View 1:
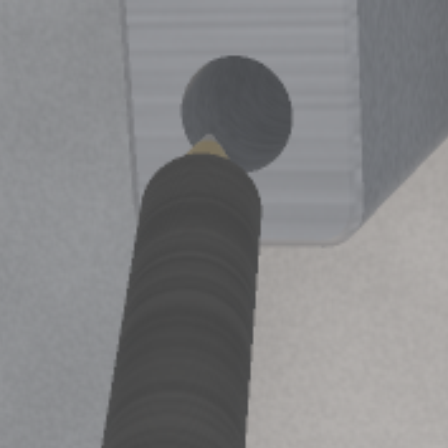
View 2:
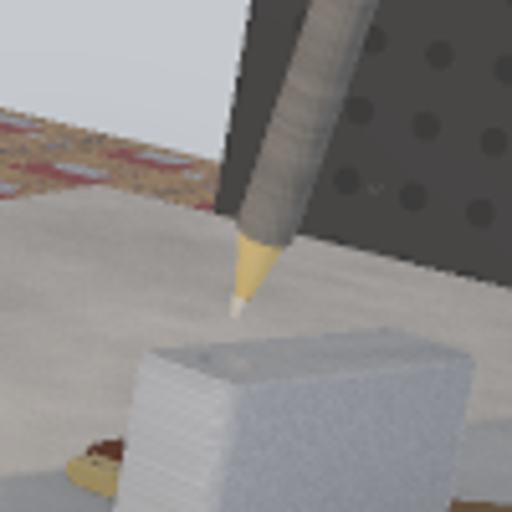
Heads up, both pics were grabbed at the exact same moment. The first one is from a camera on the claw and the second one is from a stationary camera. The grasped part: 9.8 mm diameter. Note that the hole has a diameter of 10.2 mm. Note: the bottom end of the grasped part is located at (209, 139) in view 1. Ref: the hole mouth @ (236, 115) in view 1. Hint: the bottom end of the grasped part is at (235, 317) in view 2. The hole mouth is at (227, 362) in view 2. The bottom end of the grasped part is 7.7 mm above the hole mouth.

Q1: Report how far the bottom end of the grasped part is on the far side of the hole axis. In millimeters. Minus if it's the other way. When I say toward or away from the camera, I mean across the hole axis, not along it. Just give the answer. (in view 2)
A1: -0.2
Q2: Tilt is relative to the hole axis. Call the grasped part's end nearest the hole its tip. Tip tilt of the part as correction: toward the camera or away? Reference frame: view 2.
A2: As correction, the tip should be tilted 15.0° toward the camera.
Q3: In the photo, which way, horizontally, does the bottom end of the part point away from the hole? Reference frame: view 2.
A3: Left
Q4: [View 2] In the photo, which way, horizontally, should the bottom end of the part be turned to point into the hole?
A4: Right
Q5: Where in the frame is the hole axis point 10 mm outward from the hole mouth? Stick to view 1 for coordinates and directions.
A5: (200, 144)
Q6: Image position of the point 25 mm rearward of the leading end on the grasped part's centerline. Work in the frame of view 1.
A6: (195, 255)
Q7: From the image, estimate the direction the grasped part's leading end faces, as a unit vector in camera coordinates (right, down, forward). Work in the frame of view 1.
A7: [0.10, -0.58, 0.81]
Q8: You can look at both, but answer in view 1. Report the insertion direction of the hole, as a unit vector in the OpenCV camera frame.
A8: [0.38, -0.48, 0.80]
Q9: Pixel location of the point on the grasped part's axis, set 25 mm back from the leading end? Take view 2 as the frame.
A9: (281, 184)
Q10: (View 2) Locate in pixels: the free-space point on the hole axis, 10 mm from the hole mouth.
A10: (238, 303)
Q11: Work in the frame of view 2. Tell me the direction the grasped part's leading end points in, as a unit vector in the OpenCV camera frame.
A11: [-0.31, 0.89, 0.34]
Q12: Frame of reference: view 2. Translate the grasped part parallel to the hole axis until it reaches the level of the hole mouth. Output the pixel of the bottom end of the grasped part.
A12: (227, 362)
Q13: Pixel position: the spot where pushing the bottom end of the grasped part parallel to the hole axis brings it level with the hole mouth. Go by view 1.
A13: (237, 117)
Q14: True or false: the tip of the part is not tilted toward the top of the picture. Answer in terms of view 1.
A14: False
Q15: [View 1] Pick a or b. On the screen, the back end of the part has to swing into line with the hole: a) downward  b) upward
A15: b
